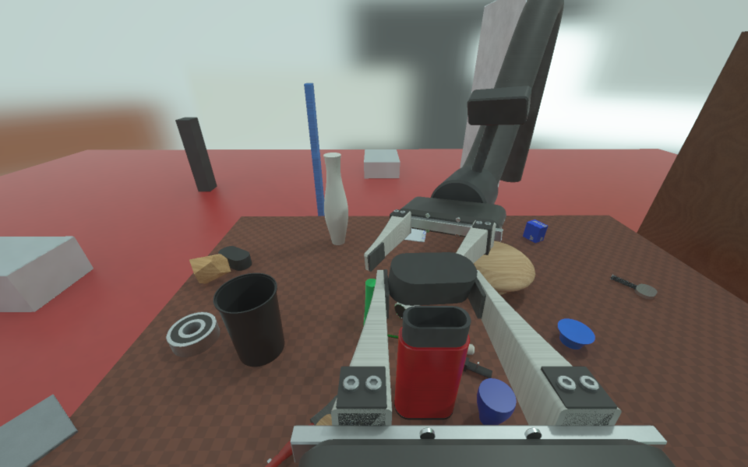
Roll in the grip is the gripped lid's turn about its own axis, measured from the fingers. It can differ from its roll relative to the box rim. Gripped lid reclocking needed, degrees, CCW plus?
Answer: -8°

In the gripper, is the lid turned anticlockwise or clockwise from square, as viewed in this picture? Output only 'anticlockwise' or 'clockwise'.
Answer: anticlockwise

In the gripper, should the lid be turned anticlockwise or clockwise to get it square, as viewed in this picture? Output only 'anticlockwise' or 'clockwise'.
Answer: clockwise

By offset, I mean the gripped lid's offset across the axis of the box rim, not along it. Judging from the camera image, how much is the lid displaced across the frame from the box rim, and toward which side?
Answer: 8.0 mm toward the left

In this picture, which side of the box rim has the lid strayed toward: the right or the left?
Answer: It has strayed toward the left.

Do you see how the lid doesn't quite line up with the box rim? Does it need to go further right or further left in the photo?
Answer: It needs to go further right.

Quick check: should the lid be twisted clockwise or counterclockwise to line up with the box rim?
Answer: clockwise

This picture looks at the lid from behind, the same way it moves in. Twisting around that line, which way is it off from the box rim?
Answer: Counterclockwise.

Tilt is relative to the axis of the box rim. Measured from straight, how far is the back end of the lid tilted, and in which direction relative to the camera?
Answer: 5°, toward the camera

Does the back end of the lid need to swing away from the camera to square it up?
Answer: Yes

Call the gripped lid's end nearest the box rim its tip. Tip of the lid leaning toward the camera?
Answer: No

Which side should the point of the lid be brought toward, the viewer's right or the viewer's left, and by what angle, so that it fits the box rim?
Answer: The viewer's right, 7°

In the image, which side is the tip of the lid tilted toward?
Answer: Left

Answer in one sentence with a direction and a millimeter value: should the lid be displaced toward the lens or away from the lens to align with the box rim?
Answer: It should be displaced 8.9 mm away from the lens.

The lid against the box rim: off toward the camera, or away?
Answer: toward the camera

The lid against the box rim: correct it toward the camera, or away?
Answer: away
